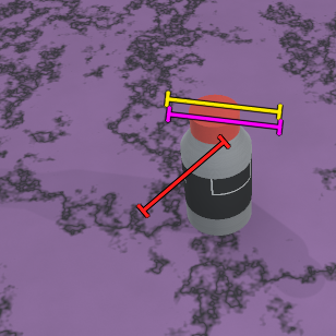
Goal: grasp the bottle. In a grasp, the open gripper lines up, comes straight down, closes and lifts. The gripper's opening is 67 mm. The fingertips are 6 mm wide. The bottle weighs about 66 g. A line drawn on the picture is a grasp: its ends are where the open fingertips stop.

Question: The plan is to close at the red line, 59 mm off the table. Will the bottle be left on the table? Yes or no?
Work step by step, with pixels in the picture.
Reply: Open fingertips: (143, 210) and (224, 141)
Way in: a finger hits the bottle at (220, 107).
Answer: Yes
